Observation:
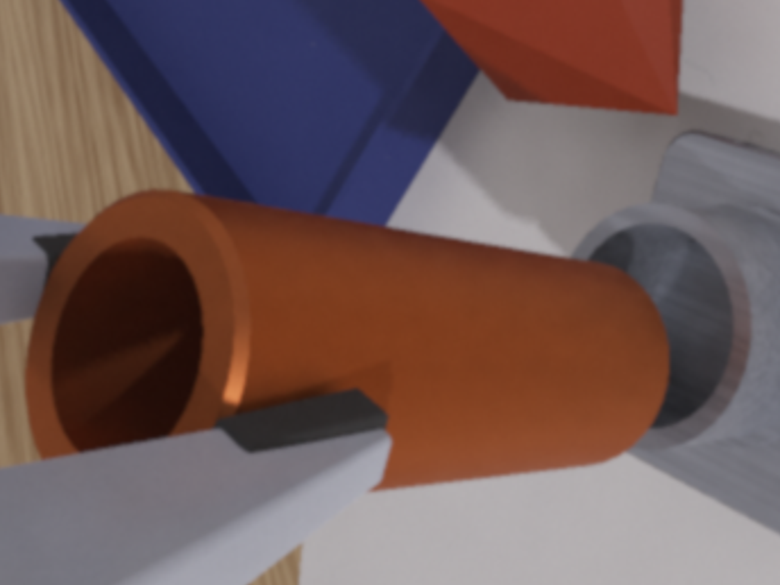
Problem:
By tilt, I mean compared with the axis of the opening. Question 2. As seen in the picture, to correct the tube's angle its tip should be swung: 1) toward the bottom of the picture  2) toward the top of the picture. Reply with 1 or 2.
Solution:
2

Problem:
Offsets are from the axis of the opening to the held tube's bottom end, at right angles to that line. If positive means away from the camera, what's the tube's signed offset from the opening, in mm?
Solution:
+3.2 mm

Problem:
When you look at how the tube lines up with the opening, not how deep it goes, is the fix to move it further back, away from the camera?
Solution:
No

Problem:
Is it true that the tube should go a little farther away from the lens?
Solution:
No

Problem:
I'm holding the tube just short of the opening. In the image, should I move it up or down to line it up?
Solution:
up

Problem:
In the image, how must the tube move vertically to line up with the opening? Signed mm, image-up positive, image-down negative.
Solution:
+5.3 mm

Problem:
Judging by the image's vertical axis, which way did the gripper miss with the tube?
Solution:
Down

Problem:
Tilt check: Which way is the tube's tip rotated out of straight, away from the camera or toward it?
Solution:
The tip is rotated 5.6° away from the camera.

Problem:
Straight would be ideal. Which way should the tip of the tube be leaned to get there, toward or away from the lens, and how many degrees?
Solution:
Toward the lens, 5.6°

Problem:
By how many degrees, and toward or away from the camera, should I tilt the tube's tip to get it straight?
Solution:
5.6 degrees, toward the camera.
